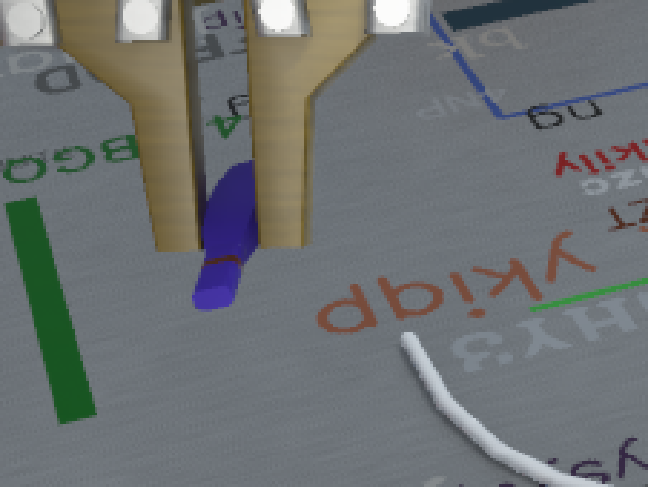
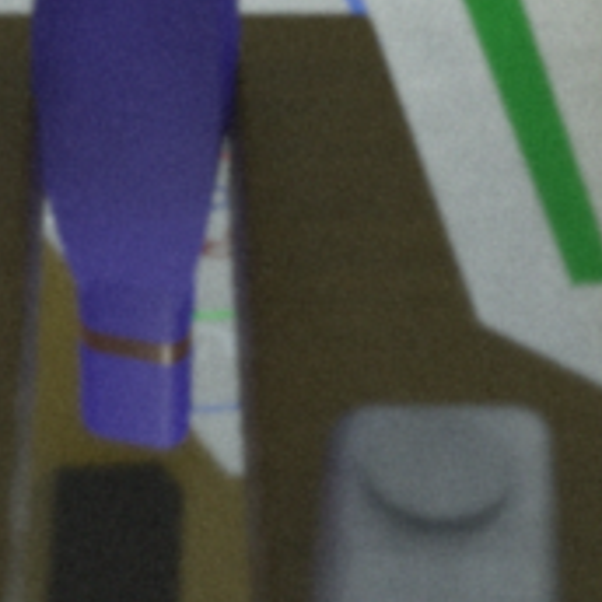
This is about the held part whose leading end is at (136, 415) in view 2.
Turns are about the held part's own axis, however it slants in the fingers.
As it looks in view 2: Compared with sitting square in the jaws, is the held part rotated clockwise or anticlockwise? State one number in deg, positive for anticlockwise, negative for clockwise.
-12

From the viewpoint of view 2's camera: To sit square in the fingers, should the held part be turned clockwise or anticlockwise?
Anticlockwise

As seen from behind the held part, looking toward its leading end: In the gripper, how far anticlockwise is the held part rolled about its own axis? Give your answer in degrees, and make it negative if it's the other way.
-12

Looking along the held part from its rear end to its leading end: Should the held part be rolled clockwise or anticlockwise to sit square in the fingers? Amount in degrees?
12 deg anticlockwise
